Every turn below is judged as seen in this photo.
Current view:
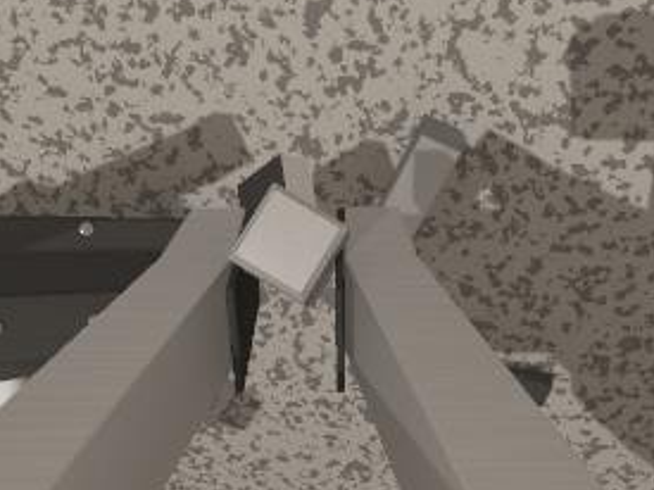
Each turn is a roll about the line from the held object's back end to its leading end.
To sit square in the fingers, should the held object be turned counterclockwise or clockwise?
counterclockwise

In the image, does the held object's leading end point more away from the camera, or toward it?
away

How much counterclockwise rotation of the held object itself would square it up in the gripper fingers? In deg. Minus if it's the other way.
31
